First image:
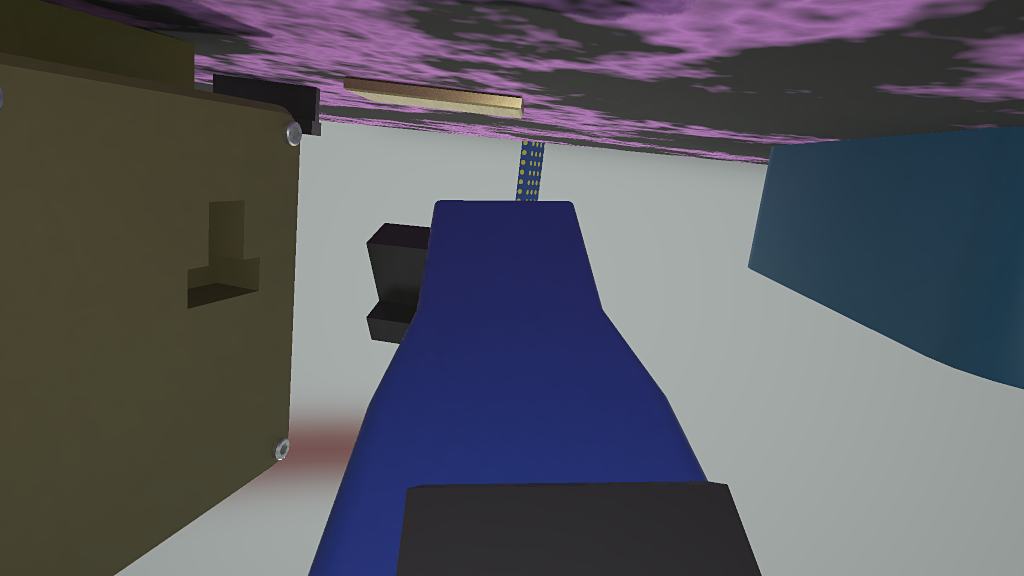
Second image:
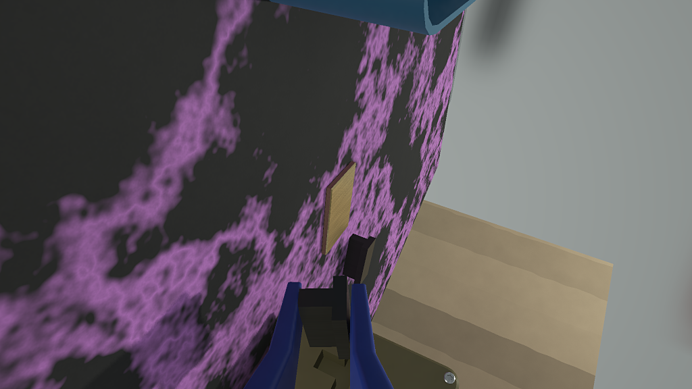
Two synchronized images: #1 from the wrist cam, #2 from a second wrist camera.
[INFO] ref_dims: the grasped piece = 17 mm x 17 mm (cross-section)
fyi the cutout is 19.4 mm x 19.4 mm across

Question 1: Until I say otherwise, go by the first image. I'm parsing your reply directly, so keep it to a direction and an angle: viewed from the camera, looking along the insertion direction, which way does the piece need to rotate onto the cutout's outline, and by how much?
clockwise 25°
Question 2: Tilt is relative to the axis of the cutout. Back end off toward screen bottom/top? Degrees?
Toward screen top, 3°
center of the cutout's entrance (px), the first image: (226, 251)
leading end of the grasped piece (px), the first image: (384, 273)
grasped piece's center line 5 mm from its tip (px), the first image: (409, 276)
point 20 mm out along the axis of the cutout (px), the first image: (316, 266)
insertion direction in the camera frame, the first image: [-0.95, -0.16, 0.25]
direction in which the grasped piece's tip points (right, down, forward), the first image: [-0.96, -0.12, 0.26]
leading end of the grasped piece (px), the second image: (330, 338)
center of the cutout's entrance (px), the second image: (335, 366)
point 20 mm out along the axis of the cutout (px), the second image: (334, 351)
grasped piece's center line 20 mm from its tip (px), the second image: (326, 317)
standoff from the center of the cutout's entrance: 3.40 cm
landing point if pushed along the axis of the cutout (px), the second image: (333, 365)
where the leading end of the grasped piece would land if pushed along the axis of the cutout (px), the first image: (226, 246)
